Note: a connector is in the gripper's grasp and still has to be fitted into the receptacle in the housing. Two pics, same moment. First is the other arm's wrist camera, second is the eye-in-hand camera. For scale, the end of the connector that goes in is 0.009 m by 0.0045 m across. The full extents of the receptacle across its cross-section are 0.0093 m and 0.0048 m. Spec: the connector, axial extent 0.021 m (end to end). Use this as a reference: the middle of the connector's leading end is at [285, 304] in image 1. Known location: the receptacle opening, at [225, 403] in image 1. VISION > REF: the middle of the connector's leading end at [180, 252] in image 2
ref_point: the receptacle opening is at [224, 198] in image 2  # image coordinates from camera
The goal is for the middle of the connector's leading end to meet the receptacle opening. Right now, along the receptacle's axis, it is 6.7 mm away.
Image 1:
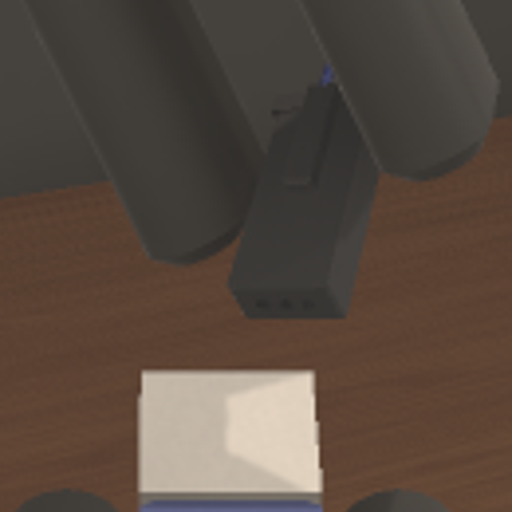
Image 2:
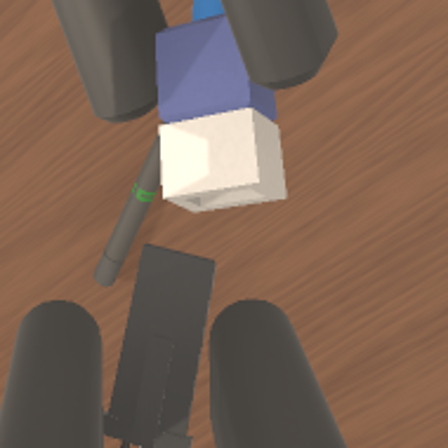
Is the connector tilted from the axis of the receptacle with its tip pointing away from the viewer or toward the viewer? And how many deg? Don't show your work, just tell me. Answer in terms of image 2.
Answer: 7° toward

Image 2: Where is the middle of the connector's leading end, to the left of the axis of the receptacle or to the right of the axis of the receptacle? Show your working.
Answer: Tip at [180, 252], receptacle at [224, 198]
Gap along the axis ≈ 6.7 mm
Pushed straight in, it lands at [177, 197]
Its miss has a component of 47.2 px to the left
Scale that way ≈ 7.87 px/mm
Offset = 47.2 / 7.87 = 6.0 mm
Final answer: left

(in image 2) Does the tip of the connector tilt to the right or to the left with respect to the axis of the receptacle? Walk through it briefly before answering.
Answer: Tip at [180, 252]
20 mm back along its center line: [146, 431]
If it were straight, that would be at [191, 438]
The difference has a component of 45.3 px to the left
At about 8.8 px/mm, that's 45.3 / 8.8 = 5.1 mm
Its back end leans asin(5.1 / 20) = 15° that way, so its tip points to the right
Final answer: right

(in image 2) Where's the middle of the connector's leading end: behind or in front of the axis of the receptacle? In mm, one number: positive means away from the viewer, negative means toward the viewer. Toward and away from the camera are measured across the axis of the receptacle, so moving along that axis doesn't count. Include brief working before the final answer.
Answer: Image 2: tip at [180, 252], receptacle at [224, 198]
Image 1: tip at [285, 304], receptacle at [225, 403]
Let g be the gap along the axis, d the offset away from image 2's camera, and s the offset to the right in image 2
s ≈ -6.0 mm
In image 2 it looks 6.3 mm out along the axis: 0.97 g + 0.25 d + 0.01 s = 6.3
In image 1 it looks 7.4 mm out along the axis: 0.86 g - 0.46 d - 0.2 s = 7.4
Solving: g = 6.8 mm, d = -0.8 mm
Final answer: -0.8

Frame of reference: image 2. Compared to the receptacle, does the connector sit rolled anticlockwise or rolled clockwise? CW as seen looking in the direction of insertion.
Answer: clockwise

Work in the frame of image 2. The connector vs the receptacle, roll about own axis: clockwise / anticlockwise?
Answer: clockwise

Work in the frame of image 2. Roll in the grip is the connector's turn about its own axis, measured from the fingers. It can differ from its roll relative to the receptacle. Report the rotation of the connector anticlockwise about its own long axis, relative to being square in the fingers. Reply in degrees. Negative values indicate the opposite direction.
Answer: 7
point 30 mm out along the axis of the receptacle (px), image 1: [215, 111]
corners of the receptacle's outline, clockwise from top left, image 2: [184, 199], [250, 188], [266, 197], [200, 207]
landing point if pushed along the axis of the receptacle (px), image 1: [290, 379]
